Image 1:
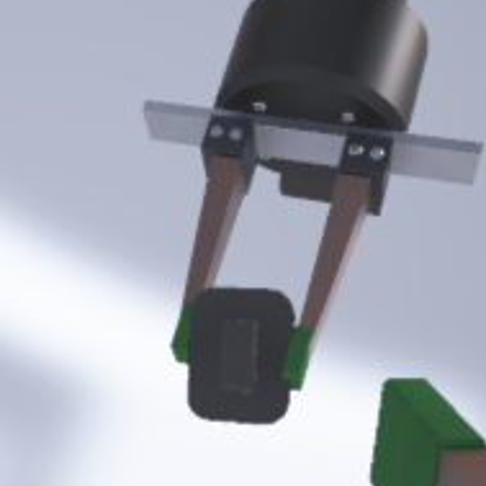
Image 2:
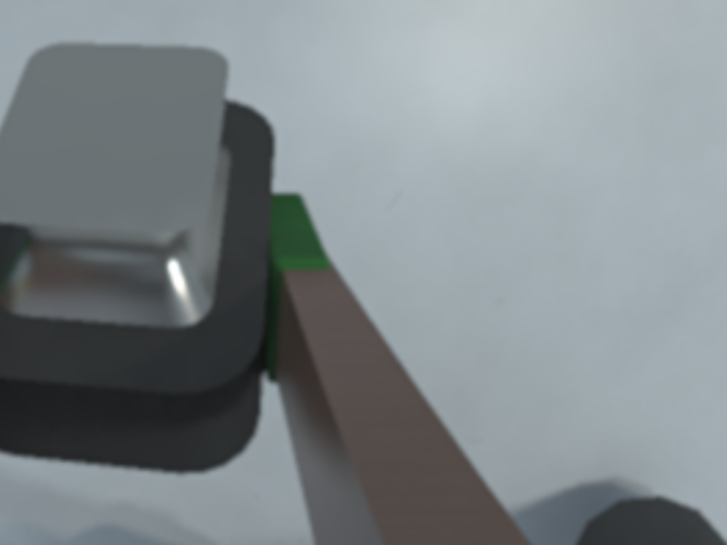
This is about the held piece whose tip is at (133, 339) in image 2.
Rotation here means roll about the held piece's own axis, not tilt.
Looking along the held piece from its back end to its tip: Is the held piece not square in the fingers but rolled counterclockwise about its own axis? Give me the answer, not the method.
no
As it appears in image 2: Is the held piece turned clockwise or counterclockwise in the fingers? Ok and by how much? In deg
clockwise, 9.4°
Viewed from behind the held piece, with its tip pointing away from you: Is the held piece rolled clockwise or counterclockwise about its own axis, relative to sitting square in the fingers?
clockwise
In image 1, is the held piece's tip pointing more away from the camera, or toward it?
toward
